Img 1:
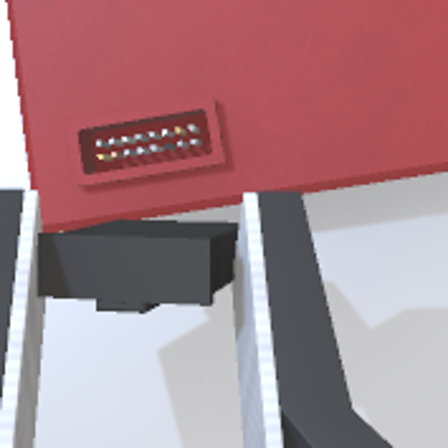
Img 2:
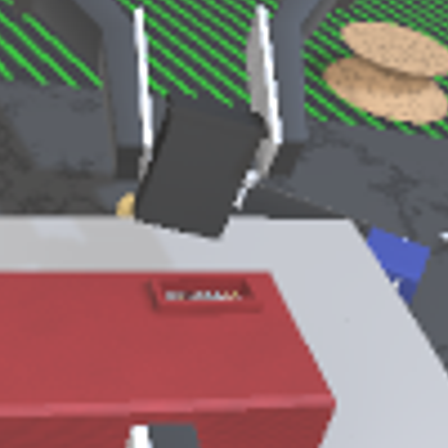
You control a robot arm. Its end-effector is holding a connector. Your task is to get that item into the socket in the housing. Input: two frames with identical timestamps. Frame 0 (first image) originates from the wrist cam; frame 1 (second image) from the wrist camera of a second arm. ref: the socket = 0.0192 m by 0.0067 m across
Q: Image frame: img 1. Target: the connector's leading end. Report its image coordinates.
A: (181, 244)

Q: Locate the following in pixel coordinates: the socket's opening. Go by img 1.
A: (144, 142)

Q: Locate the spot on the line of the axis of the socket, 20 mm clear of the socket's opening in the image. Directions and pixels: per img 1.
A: (122, 136)

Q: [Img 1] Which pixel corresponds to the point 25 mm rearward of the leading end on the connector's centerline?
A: (125, 266)

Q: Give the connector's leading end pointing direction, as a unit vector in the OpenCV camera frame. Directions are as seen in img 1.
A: [0.31, 0.13, 0.94]

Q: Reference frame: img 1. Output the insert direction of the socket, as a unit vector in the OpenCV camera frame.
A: [0.16, 0.16, 0.97]

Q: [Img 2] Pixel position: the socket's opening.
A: (206, 288)

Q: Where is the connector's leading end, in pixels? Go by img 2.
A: (175, 223)

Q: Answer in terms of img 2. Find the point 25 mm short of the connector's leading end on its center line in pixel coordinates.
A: (216, 118)

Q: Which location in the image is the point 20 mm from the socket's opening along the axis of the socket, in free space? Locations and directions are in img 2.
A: (227, 205)

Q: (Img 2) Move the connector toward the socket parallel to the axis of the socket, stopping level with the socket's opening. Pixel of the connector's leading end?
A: (170, 245)

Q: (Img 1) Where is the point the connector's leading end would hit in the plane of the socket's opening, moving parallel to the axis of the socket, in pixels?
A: (185, 242)

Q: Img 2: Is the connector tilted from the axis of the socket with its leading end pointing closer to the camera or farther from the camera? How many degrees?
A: Closer, 4°

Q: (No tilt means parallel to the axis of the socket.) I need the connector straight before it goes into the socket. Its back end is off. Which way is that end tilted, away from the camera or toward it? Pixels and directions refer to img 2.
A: Away from the camera.

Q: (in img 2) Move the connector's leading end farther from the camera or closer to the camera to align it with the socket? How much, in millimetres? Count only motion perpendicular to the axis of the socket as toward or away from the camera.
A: Closer, 12.3 mm

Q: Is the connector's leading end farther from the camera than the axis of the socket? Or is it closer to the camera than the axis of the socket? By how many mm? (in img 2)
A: Farther, 12.3 mm

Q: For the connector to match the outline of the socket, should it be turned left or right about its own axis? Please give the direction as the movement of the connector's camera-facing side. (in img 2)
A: Right

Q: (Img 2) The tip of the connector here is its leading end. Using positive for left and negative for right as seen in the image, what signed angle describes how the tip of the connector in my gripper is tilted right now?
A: 8°

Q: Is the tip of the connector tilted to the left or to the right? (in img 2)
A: The tip is tilted to the left.

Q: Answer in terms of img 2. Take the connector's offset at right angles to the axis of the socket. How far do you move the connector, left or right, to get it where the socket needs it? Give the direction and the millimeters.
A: 9.2 mm right

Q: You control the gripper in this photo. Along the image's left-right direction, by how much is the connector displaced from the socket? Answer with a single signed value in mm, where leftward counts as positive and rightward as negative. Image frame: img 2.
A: +9.2 mm

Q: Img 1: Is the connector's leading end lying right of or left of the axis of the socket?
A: Right

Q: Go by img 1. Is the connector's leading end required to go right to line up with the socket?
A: No

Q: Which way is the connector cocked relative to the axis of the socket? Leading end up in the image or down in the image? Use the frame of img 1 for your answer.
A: Up
